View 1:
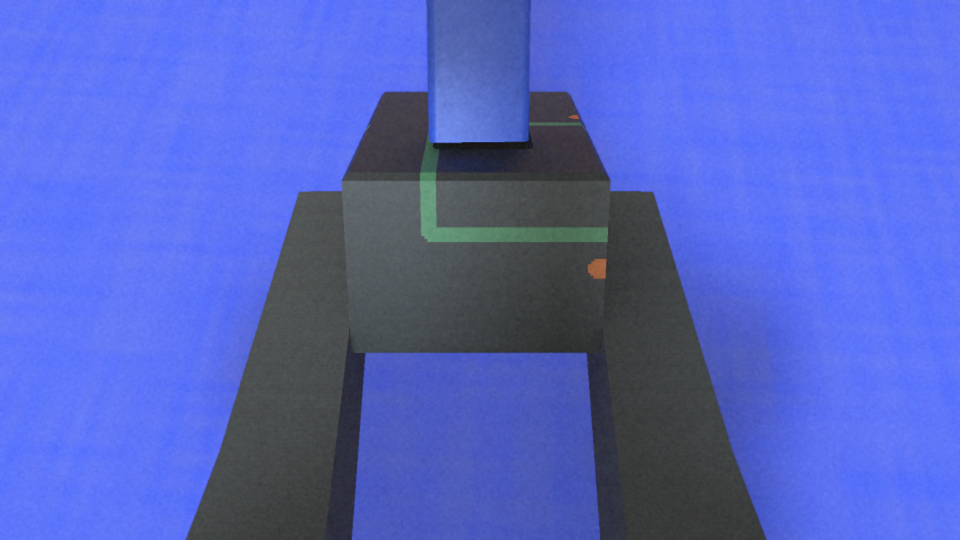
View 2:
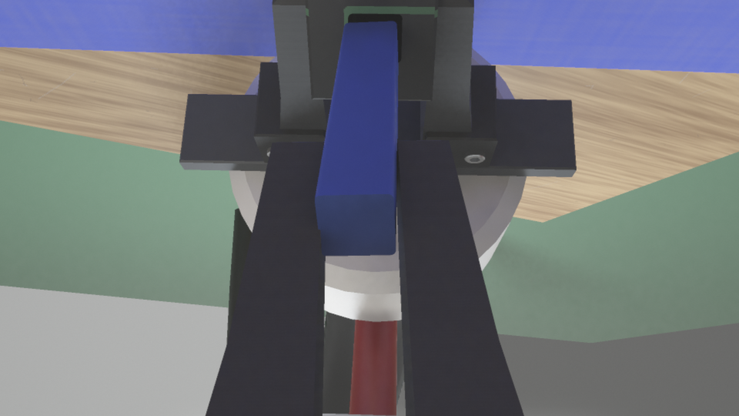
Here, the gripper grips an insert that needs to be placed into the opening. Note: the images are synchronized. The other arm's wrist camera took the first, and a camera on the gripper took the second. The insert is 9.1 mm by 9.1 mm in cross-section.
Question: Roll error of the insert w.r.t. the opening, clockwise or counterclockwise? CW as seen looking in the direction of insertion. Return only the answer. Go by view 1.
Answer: counterclockwise

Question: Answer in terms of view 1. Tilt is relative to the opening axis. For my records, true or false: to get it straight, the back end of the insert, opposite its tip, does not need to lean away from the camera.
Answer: True

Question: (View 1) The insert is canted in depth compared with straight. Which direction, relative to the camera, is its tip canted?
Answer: Toward the camera

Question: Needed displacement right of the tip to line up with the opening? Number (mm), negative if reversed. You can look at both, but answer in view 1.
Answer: 1

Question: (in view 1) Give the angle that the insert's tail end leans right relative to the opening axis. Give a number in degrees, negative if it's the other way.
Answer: 0

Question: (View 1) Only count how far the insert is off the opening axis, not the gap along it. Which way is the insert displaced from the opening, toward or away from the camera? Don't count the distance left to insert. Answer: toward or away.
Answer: toward

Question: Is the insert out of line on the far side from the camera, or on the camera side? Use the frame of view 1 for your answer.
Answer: On the camera side, 1 mm.

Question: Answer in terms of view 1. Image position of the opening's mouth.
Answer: (482, 136)

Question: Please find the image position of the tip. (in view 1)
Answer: (476, 133)

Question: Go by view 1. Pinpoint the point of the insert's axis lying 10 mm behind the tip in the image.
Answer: (476, 24)

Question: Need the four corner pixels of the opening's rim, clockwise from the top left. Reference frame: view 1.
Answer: (436, 125), (528, 125), (533, 149), (432, 149)

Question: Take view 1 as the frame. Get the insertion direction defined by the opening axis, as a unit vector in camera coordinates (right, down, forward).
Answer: [0.00, 0.93, 0.38]

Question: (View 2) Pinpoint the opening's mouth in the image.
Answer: (375, 38)

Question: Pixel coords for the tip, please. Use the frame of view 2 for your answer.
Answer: (371, 46)

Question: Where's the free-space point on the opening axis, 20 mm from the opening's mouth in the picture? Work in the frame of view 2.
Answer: (371, 99)

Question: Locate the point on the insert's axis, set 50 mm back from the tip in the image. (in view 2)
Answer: (356, 220)

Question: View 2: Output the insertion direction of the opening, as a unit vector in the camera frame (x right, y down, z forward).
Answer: [0.04, -0.65, 0.76]

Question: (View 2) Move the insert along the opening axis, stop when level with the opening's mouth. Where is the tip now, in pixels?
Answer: (371, 45)

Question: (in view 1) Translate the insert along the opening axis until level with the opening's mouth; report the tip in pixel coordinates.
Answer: (476, 140)
